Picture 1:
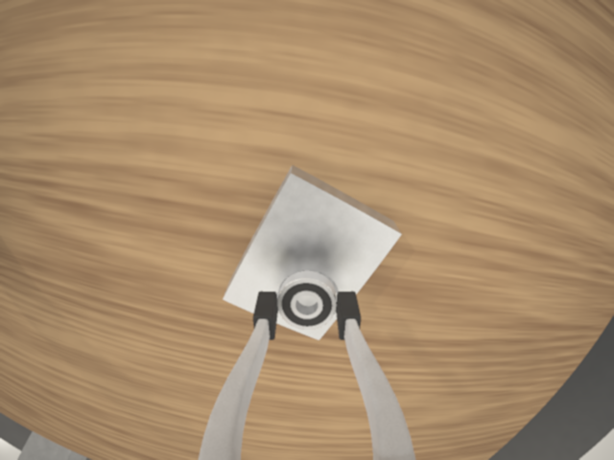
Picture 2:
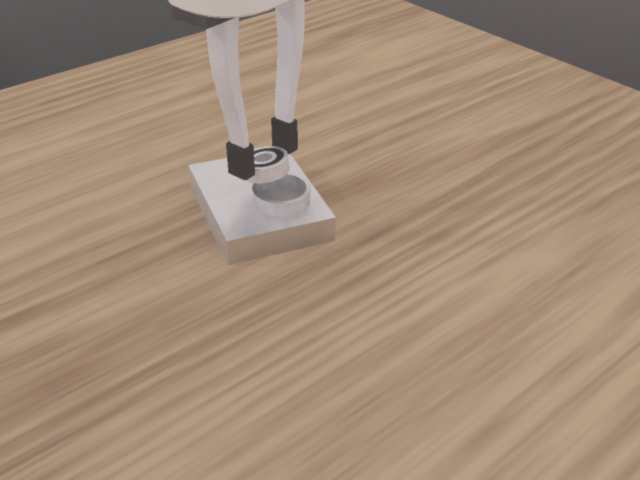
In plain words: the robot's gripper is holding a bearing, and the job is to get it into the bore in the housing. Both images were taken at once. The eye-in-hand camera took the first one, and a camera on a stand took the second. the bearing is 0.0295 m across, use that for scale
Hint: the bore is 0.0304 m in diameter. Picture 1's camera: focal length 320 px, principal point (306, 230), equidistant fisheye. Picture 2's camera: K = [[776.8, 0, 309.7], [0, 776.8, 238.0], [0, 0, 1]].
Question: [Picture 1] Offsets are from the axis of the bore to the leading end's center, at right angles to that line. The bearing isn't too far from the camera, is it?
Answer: No, it isn't.

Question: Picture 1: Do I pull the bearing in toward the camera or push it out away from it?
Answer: Push it out away from the camera, 12 mm.

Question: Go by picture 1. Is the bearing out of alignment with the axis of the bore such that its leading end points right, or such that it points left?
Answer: Right

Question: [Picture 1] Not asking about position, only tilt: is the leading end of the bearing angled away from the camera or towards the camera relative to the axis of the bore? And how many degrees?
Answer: Away, 9°

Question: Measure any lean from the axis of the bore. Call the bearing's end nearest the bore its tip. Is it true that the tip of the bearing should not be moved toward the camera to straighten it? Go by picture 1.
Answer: No

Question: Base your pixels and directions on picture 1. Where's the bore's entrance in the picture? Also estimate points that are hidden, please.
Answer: (308, 306)

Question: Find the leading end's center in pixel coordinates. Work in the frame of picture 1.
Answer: (307, 296)

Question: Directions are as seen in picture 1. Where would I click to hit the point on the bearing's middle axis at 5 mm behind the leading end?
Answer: (307, 301)

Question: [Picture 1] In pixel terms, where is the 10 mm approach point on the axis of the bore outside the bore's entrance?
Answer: (308, 317)

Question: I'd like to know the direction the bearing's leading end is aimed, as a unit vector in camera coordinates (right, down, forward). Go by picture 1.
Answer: [0.05, -0.27, 0.96]

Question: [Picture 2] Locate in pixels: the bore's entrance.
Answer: (281, 187)

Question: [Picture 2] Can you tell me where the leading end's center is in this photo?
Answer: (266, 171)

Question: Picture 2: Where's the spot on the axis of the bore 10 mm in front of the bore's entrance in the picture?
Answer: (281, 173)

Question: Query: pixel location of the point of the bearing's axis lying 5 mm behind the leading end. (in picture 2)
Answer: (264, 163)

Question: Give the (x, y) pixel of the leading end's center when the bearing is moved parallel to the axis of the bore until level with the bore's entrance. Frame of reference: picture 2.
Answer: (266, 180)

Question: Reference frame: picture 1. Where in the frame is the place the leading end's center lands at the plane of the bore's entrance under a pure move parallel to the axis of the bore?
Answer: (307, 289)

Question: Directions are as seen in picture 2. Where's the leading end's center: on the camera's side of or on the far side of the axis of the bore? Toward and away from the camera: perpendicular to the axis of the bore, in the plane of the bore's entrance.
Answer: Far side

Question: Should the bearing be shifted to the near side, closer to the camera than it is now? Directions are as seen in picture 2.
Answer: Yes
